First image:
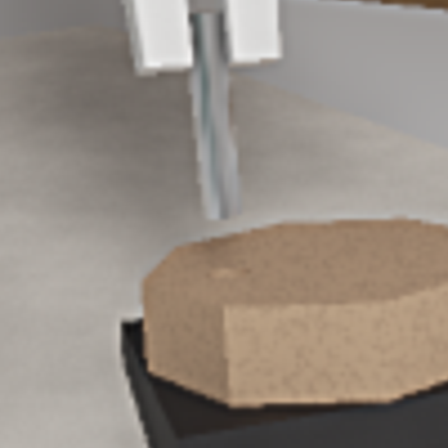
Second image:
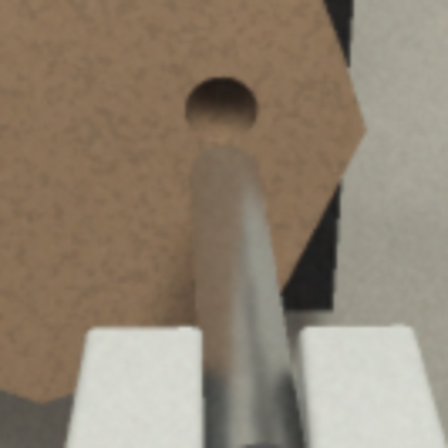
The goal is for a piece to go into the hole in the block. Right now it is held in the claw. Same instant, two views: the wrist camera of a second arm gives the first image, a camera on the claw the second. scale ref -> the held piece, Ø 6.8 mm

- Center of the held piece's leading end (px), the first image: [223, 215]
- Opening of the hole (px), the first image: [228, 273]
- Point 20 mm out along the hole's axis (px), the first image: [220, 161]
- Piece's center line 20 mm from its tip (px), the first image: [212, 103]
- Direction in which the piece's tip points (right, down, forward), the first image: [0.07, 0.99, 0.16]
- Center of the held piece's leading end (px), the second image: [224, 177]
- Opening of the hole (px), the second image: [221, 110]
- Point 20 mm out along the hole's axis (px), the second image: [229, 226]
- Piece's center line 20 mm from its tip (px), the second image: [240, 321]
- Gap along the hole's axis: 10.2 mm
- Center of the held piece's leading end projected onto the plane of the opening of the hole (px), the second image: [220, 122]
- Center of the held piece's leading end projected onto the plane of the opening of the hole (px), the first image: [227, 271]
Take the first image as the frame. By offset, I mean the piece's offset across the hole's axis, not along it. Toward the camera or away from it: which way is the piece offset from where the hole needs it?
Away
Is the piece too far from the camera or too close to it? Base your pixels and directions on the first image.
Too far from the camera, by 1.3 mm.
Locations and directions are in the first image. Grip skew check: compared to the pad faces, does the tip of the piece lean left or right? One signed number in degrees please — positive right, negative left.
2
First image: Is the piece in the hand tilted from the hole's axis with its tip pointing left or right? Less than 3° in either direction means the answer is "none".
none
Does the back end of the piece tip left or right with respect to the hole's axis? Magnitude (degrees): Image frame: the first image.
1° left
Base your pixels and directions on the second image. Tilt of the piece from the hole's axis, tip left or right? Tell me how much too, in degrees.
1° left
